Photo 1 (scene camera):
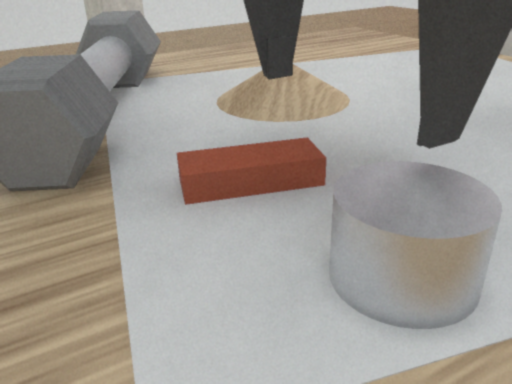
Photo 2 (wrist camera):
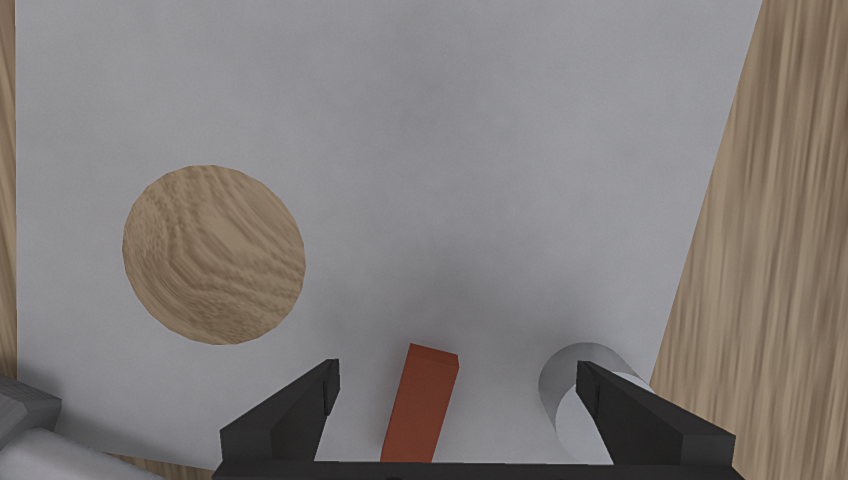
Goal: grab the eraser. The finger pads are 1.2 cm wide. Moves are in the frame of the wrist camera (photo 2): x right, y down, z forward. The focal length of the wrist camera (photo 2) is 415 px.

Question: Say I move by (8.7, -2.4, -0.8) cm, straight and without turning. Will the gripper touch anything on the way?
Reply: No.

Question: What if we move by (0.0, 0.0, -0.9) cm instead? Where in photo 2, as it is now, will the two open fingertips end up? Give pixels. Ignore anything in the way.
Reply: (334, 382) and (585, 384)

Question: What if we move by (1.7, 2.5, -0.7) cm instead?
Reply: (384, 450) and (633, 453)
